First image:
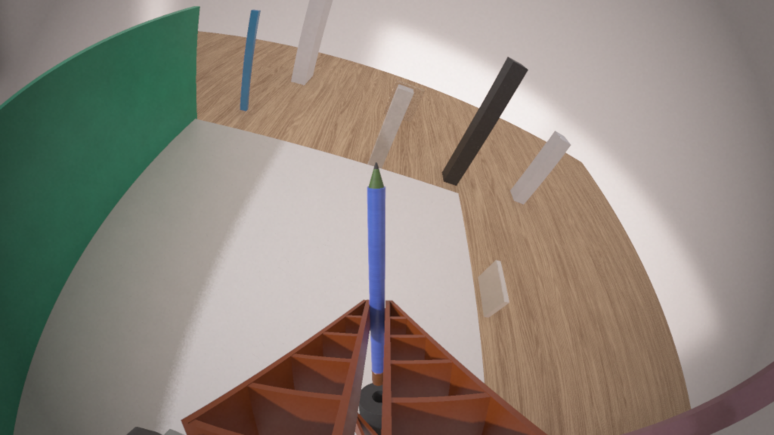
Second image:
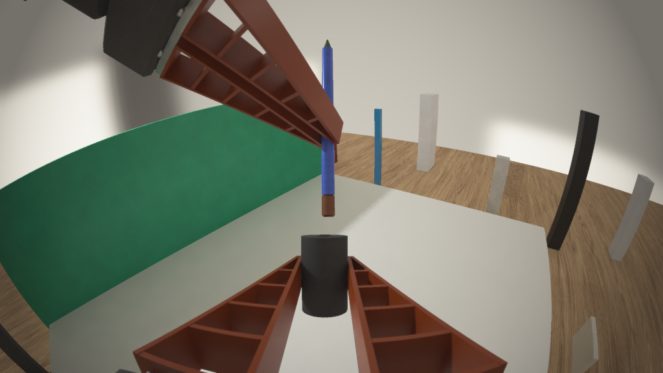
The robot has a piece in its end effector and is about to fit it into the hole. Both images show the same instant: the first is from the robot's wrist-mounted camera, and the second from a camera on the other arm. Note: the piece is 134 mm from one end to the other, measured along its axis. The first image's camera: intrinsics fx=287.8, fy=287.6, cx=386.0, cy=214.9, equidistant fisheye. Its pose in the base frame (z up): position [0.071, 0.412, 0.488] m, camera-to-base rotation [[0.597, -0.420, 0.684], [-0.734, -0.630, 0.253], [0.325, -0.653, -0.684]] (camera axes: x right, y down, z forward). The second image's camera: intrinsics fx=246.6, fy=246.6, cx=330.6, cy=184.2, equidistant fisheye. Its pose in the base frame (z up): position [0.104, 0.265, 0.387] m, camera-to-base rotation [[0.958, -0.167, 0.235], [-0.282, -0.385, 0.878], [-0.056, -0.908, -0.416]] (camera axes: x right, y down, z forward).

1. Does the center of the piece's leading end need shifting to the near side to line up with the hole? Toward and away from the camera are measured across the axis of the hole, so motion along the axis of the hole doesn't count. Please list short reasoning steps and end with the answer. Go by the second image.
The second image: leading end at x=328, y=216, hole at x=325, y=235
The first image: leading end at x=378, y=382, hole at x=380, y=396
Let g be the gap along the axis, d the offset away from the second image's camera, and s the offset to the right in the second image
s ≈ 1.7 mm
In the second image it looks 11.6 mm out along the axis: 1.0 g + 0.07 d = 11.6
In the first image it looks -1.1 mm across the axis (right is positive): -0.65 d + 0.76 s = -1.1
Solving: g = 11.3 mm, d = 3.7 mm
Answer: Yes
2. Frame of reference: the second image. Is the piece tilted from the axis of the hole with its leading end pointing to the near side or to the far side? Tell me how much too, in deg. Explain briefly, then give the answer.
If it were straight, the piece would be seen about 91° from end-on
It's seen about 91° from end-on
Its rear end leans 91 - 91 = 0°
Answer: 0°
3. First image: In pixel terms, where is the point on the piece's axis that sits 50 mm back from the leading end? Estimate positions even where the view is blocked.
x=377, y=324
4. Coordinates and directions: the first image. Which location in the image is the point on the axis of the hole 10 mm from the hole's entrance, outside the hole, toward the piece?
x=380, y=387
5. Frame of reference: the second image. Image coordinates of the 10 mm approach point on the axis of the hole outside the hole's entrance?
x=325, y=219
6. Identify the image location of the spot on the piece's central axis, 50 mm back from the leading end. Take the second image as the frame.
x=327, y=138
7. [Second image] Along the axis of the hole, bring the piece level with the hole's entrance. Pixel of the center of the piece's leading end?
x=328, y=235
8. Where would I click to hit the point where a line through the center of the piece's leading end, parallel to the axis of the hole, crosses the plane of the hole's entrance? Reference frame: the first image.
x=378, y=392
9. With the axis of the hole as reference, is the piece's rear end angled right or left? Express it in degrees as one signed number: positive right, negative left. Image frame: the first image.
-1
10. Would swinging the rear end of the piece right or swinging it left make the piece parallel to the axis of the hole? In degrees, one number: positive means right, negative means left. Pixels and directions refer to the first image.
1
